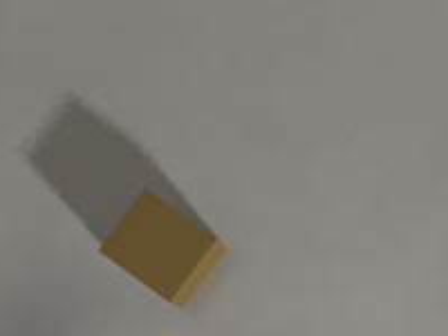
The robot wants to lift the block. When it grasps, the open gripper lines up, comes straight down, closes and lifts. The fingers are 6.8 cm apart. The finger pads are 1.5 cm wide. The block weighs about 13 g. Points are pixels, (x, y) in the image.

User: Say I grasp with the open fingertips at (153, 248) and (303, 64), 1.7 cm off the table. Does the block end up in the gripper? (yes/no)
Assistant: no
